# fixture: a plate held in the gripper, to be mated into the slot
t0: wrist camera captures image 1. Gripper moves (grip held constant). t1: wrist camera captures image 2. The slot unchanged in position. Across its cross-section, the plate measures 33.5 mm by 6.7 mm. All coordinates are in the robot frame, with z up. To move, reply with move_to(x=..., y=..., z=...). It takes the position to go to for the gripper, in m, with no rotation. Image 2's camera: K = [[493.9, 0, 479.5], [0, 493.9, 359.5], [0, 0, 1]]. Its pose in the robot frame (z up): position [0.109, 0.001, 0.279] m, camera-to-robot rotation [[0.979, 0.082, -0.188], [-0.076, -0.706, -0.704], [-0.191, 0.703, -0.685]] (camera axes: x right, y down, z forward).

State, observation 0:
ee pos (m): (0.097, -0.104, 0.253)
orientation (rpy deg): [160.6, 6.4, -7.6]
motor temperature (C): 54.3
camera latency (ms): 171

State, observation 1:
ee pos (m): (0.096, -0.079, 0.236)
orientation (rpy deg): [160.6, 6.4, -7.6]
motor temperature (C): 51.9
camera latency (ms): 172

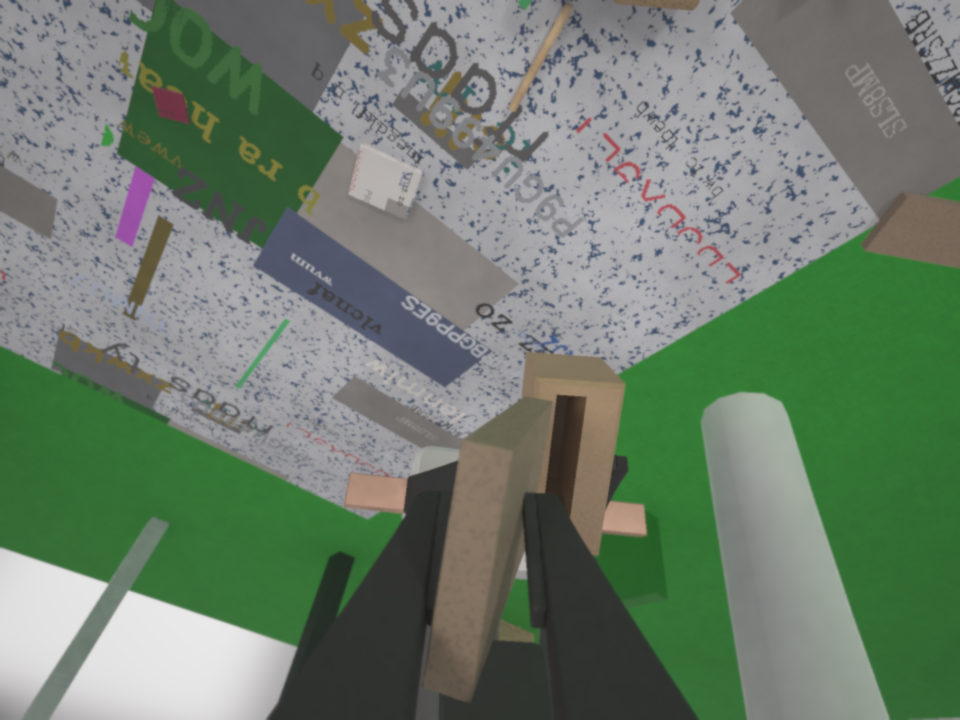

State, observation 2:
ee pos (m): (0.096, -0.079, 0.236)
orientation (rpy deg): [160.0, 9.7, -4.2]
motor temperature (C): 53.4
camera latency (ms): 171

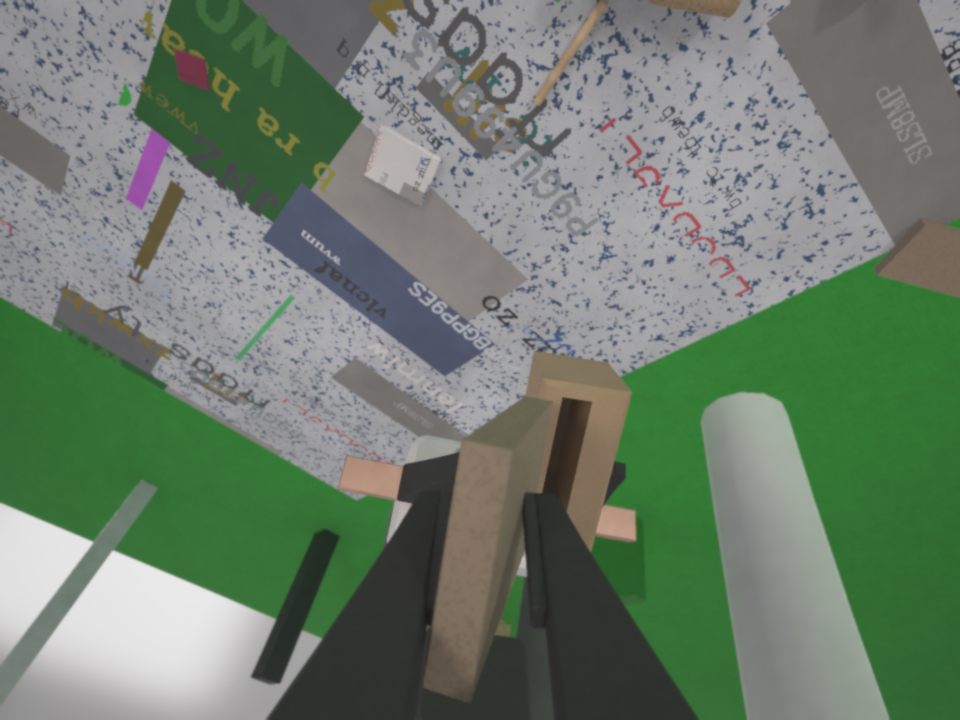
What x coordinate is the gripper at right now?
0.096 m

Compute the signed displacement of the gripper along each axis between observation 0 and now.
(-0.001, 0.025, -0.017)

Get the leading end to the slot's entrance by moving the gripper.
move_to(x=0.104, y=-0.085, z=0.229)
